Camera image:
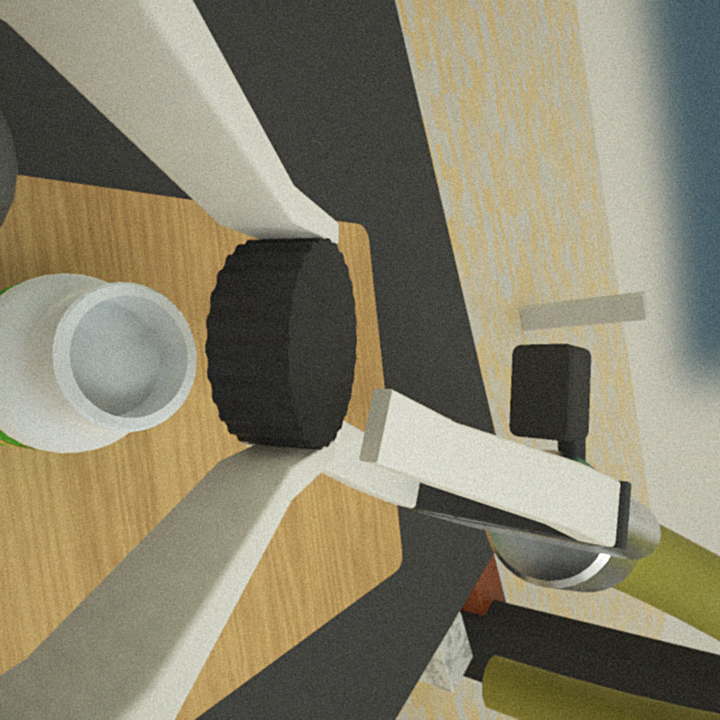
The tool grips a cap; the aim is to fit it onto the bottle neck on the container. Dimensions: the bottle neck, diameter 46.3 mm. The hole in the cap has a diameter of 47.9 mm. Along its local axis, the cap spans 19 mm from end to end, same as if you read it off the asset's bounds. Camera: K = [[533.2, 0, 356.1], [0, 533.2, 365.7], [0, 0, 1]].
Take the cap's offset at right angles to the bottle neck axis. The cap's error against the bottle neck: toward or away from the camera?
Away
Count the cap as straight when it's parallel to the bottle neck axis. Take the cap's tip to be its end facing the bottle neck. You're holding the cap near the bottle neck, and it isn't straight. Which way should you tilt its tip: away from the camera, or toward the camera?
away
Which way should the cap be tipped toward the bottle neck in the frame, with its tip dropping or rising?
dropping
